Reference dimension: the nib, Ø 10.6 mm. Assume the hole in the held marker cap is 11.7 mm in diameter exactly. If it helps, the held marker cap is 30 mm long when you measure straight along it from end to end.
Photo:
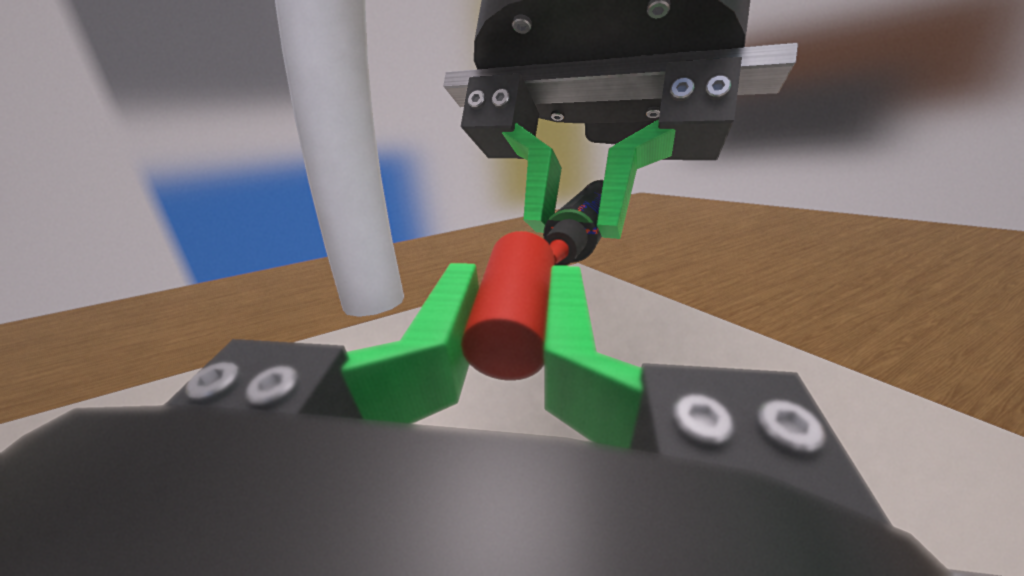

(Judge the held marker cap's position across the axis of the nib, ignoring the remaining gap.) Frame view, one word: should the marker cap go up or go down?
down
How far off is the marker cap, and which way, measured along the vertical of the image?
2 mm toward the top
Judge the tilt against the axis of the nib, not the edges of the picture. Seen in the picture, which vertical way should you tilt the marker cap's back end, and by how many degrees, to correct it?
Up, 11°
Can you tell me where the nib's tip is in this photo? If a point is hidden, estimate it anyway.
[550, 259]
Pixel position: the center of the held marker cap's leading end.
[522, 258]
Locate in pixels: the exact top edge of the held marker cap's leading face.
[522, 230]
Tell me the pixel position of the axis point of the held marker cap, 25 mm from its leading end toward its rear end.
[507, 332]
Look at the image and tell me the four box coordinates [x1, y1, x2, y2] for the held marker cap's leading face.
[491, 230, 554, 284]
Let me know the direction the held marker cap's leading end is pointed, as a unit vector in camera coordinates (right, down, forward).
[0.13, -0.59, 0.80]
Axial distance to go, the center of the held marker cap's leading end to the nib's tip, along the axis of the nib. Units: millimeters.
6 mm
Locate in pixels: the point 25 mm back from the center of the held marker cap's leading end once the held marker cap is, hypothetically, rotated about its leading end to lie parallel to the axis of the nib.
[474, 305]
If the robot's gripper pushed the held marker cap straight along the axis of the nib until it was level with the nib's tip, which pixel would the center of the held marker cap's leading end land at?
[531, 250]
